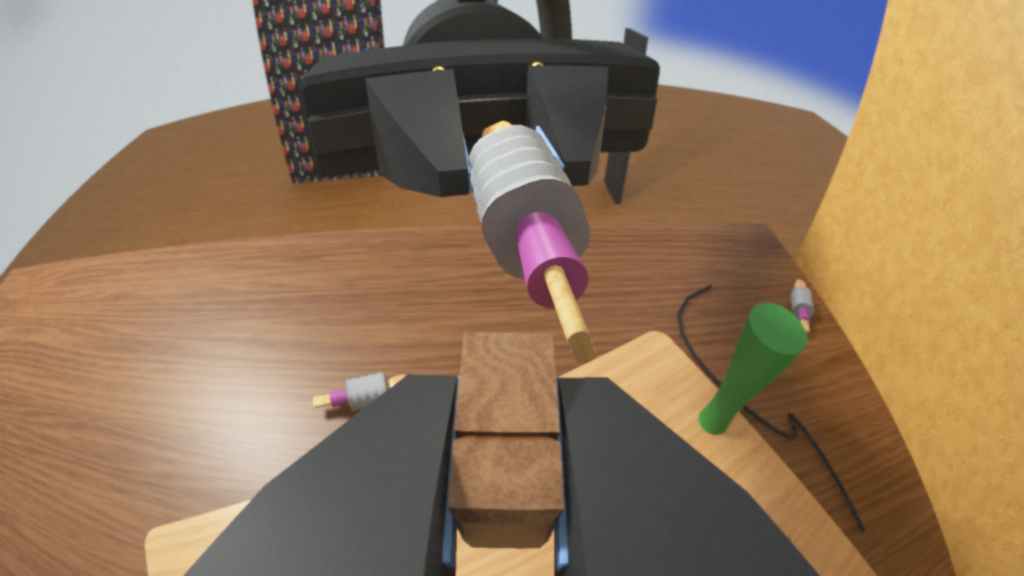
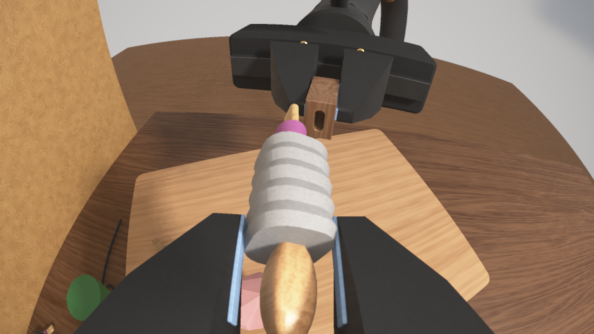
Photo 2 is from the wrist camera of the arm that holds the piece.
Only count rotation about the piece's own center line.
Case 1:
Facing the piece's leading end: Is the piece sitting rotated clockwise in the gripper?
No

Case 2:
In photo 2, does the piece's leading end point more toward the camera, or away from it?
Away
